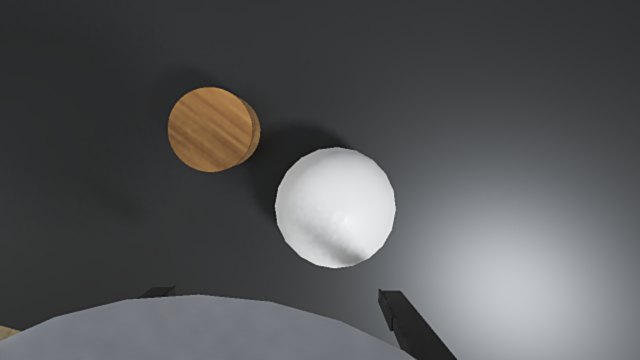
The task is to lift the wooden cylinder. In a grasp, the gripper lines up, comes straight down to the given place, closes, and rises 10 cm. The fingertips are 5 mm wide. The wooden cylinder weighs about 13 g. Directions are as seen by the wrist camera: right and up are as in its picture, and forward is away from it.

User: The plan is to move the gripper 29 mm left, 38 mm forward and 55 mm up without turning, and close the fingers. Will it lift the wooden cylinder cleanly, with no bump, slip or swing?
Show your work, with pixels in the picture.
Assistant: Open fingertips: [132, 138] and [296, 141]
Their height above the table: 7 mm
Way in: clear.
The fingers overlap it by 22 mm from their tips.
Width at the pads: 30 mm
Once gripped, the pads press on it about 10° from head-on.
Weight: about 13 g
Center of mass: [217, 130], 4 mm horizontally from the middle of where it's gripped
The pads can hold that.
Answer: Yes

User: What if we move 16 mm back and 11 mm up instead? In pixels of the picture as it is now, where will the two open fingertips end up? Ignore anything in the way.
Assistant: [159, 268] and [384, 272]

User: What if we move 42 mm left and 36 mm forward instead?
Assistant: [98, 271] and [265, 274]

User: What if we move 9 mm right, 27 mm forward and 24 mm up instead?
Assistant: [218, 213] and [392, 217]

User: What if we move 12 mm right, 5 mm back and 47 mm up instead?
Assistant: [209, 152] and [418, 156]
